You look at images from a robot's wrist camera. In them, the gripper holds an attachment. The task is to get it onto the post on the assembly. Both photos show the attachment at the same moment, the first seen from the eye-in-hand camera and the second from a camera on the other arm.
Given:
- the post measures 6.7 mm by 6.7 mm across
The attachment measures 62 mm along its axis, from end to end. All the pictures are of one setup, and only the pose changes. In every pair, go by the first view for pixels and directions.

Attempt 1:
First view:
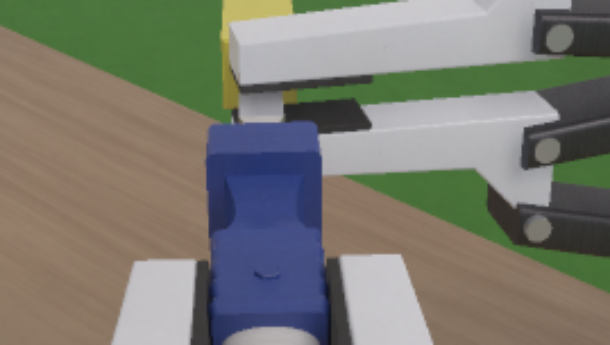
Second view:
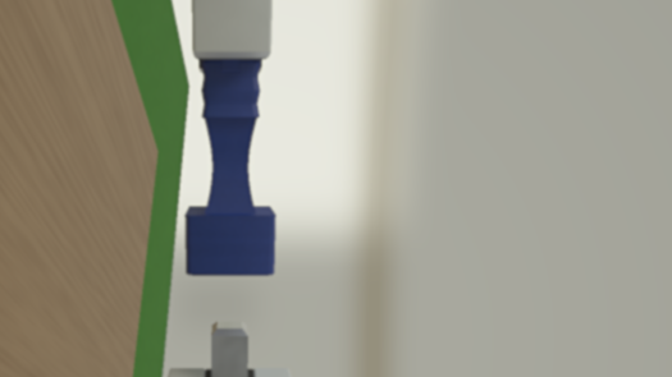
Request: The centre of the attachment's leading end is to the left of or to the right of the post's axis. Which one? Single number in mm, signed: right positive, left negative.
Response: 0
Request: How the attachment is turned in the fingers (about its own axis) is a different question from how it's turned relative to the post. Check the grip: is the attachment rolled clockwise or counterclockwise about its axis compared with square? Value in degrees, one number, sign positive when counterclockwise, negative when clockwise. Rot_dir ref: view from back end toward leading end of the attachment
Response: 0
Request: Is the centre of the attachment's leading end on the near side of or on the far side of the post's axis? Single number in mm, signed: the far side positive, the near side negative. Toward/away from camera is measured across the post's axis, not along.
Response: 0
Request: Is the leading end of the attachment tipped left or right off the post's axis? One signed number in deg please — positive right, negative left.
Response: 0
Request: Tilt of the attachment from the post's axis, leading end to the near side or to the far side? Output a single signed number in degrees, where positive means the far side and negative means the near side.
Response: 0
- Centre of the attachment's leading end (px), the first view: (263, 171)
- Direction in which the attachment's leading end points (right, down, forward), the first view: [-0.01, -0.44, 0.90]
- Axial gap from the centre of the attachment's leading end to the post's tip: 11 mm

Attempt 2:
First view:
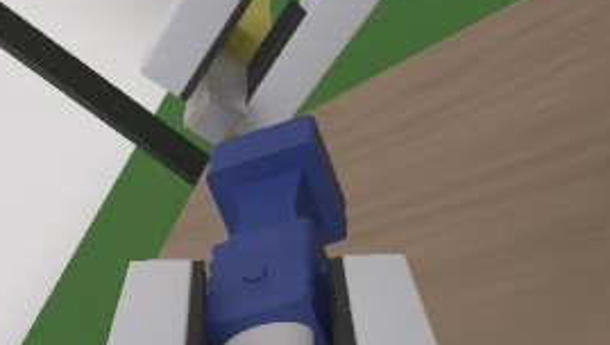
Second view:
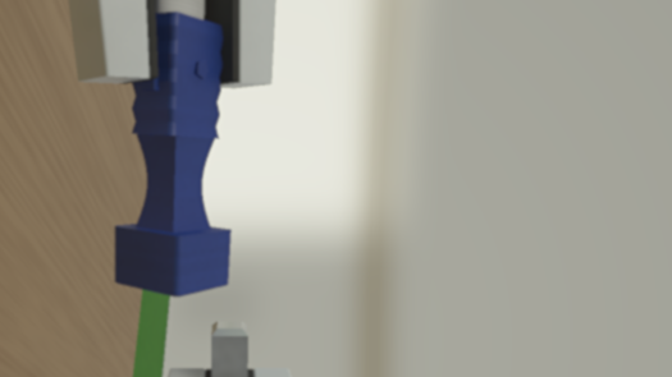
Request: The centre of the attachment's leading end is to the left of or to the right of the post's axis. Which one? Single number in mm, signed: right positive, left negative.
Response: 9
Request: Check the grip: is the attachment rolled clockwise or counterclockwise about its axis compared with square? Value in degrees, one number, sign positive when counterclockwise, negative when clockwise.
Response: 19
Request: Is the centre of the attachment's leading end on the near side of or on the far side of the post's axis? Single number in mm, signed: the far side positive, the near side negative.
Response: 4
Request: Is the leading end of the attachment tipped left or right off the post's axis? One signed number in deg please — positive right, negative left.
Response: 3
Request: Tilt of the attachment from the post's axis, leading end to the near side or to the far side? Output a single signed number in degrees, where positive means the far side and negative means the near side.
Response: 1
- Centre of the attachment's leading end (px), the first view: (279, 174)
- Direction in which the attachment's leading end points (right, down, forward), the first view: [0.05, -0.43, 0.90]
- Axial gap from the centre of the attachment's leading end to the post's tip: 8 mm

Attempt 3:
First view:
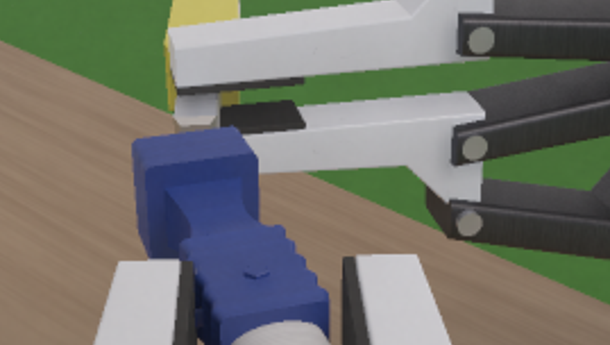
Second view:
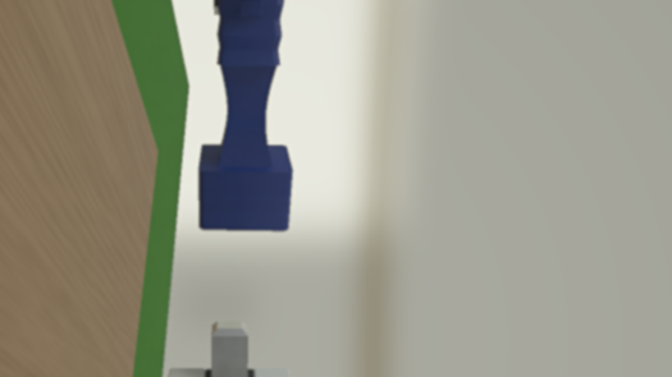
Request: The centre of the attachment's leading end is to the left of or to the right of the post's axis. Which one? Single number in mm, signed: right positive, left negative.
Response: -1
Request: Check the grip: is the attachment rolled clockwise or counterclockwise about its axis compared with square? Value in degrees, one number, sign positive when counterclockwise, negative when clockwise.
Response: 0
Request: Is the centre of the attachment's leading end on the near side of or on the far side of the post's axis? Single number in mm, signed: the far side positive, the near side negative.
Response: -2
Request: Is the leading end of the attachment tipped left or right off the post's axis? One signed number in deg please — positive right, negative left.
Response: -15
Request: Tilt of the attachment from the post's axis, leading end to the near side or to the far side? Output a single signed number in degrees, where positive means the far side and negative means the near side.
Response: 3
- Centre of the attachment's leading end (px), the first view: (187, 181)
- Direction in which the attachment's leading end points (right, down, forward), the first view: [-0.28, -0.40, 0.87]
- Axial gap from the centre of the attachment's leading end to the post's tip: 20 mm

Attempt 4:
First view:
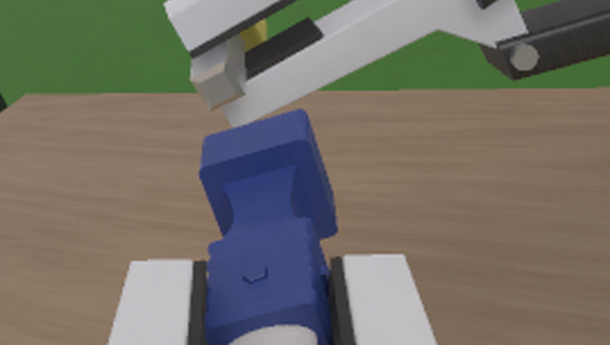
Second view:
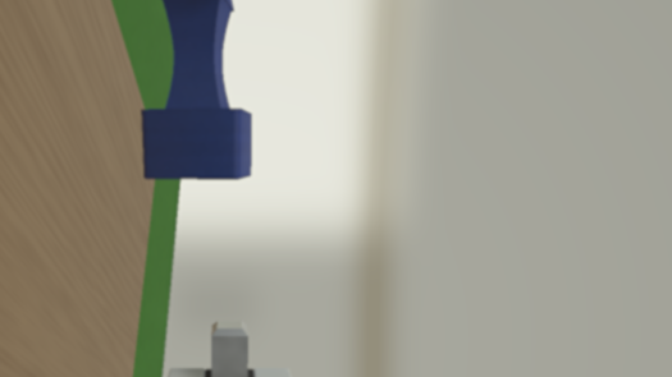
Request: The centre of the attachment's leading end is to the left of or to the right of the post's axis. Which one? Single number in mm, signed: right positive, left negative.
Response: 8
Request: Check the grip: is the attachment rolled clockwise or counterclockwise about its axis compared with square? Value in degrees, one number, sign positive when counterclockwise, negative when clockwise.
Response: 17
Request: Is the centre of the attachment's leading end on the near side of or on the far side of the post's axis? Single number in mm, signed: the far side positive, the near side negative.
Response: 1
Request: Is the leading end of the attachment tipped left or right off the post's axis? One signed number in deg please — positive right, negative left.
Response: 1
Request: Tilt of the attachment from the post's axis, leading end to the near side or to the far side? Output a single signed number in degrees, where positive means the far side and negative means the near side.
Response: -1
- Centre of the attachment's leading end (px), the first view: (269, 168)
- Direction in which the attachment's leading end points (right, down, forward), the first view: [0.01, -0.45, 0.89]
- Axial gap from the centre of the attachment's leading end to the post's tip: 27 mm
